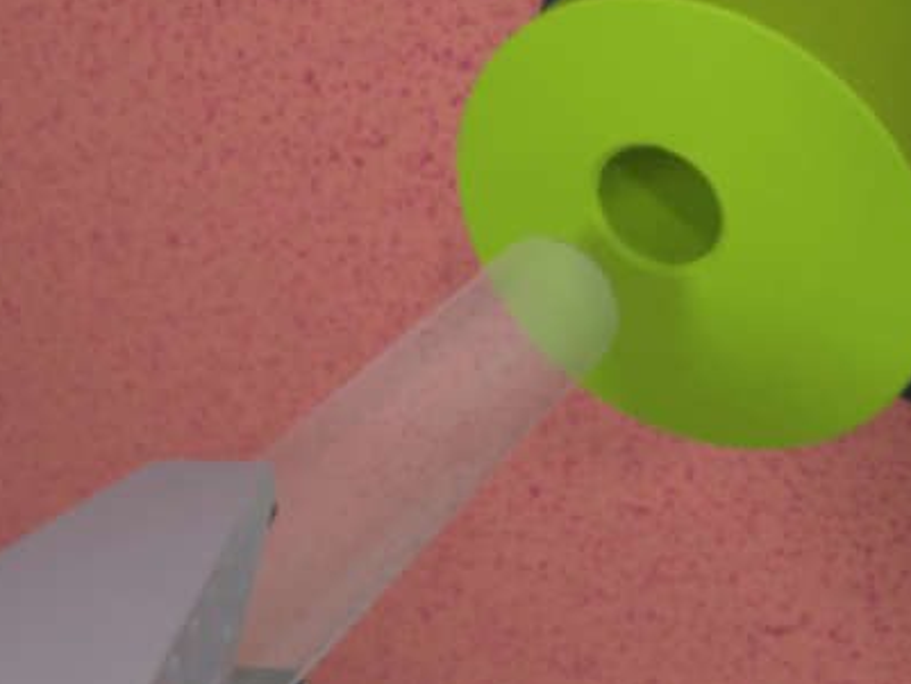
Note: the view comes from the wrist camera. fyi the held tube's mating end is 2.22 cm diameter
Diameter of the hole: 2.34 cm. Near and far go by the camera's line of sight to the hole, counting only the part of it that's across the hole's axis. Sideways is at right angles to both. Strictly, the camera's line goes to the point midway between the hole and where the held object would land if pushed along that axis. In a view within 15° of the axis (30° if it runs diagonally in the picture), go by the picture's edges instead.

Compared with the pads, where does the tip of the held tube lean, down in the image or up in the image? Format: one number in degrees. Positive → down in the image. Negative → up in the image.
0.0
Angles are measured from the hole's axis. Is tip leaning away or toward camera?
away
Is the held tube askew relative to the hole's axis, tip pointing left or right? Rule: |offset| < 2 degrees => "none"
Right
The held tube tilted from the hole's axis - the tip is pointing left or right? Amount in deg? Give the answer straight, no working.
3.8 degrees right
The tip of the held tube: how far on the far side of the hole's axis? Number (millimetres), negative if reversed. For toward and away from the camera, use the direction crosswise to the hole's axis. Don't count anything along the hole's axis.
+6.7
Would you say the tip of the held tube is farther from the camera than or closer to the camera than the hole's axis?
Farther
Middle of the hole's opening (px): [654, 210]
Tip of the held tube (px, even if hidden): [559, 297]
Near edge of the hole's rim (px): [689, 170]
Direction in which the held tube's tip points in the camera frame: [0.46, -0.33, 0.82]
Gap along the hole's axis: 23.5 mm
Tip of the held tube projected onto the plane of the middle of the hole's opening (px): [624, 222]
